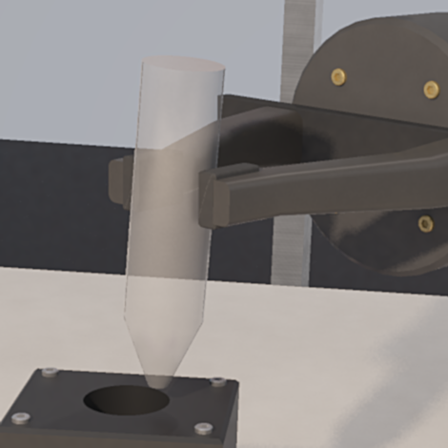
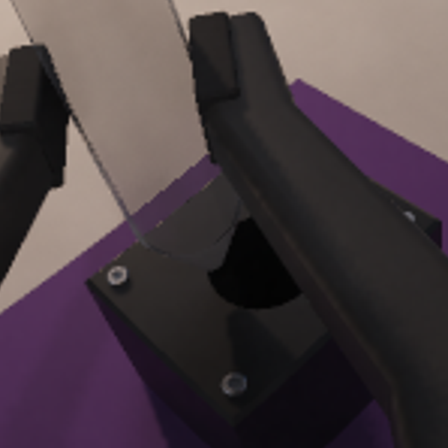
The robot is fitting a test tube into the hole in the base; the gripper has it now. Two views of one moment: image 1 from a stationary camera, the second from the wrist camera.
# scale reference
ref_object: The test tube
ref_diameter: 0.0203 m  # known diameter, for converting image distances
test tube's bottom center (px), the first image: (158, 384)
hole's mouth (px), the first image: (126, 400)
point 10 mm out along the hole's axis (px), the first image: (127, 363)
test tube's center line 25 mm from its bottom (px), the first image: (165, 293)
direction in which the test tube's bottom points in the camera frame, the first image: [-0.12, 0.96, 0.26]
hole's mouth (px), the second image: (263, 260)
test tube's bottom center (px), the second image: (210, 259)
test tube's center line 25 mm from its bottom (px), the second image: (175, 183)
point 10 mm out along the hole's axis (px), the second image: (256, 232)
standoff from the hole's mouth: 6.3 mm
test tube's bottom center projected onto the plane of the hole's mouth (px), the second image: (216, 276)
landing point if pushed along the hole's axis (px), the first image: (157, 407)
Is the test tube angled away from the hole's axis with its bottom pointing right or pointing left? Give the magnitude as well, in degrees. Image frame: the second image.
3° right
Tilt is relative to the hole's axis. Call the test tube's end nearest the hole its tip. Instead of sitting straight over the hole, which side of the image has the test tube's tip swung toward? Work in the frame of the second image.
Right
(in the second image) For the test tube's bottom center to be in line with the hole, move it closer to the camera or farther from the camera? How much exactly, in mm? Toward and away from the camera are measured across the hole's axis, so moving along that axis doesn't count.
0.5 mm farther
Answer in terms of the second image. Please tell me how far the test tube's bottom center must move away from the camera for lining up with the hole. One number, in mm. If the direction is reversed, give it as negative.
0.5
